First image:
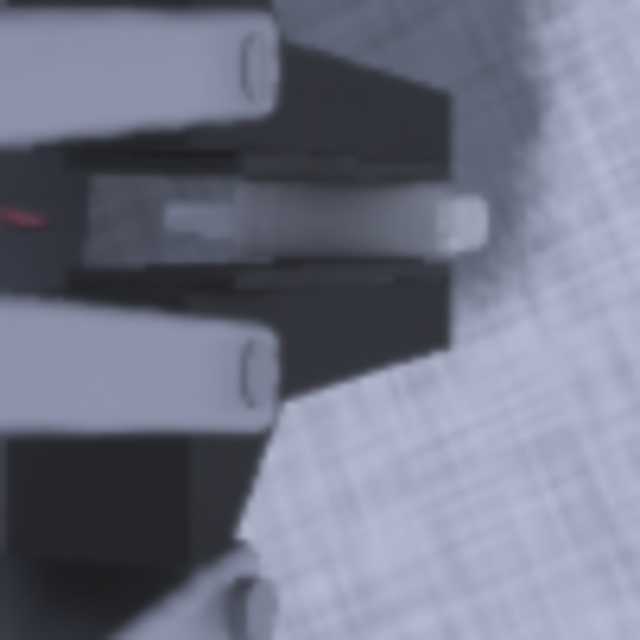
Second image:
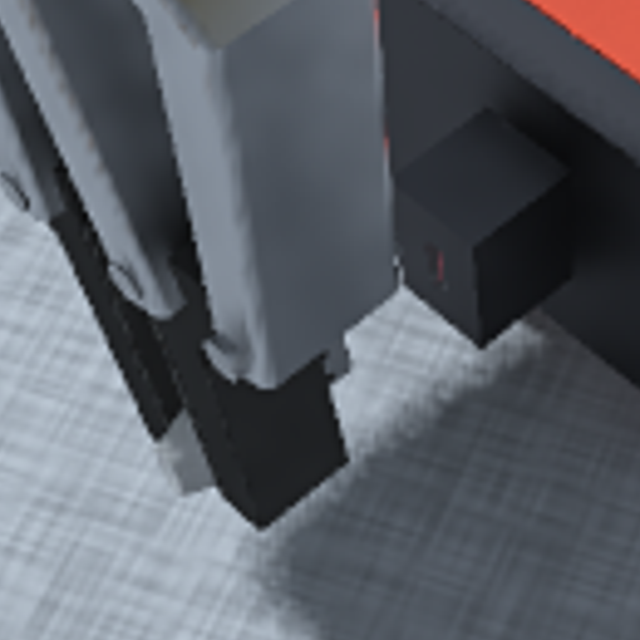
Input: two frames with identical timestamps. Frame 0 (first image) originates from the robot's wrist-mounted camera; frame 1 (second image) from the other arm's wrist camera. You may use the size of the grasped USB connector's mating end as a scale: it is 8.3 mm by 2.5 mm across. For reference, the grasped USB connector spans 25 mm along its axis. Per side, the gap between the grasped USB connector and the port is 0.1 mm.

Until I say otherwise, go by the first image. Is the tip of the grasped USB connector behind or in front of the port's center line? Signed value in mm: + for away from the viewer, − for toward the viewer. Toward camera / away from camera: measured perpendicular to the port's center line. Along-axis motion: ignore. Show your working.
The first image: tip at [186, 218], port at [28, 216]
The second image: tip at [342, 344], port at [435, 266]
Let g be the gap along the axis, d the offset away from the first image's camera, and s the offset downward in the first image
s ≈ 0.1 mm
In the first image it looks 13.0 mm out along the axis: 0.85 g + 0.53 d = 13.0
In the second image it looks 0.5 mm across the axis (down is positive): 0.64 d - 0.77 s = 0.5
Solving: g = 14.7 mm, d = 0.9 mm
Answer: 0.9

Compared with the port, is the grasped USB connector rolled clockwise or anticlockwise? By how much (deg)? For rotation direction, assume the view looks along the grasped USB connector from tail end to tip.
8 deg anticlockwise

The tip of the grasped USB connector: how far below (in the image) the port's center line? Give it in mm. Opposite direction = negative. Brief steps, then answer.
Tip at [186, 218], port at [28, 216]
Gap along the axis ≈ 14.8 mm
Pushed straight in, it lands at [34, 218]
Its miss has a component of 1.5 px toward the bottom of the picture
Scale that way ≈ 11.55 px/mm
Offset = 1.5 / 11.55 = 0.1 mm
Answer: 0.1
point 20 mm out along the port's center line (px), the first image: [237, 216]
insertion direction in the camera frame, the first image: [-0.91, 0.00, 0.41]
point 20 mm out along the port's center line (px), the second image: [307, 365]
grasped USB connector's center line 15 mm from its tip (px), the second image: [240, 419]
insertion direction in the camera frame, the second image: [0.71, -0.58, 0.40]
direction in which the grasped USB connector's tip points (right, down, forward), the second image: [0.72, -0.57, 0.39]
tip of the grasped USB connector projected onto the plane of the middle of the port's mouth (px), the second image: [436, 271]
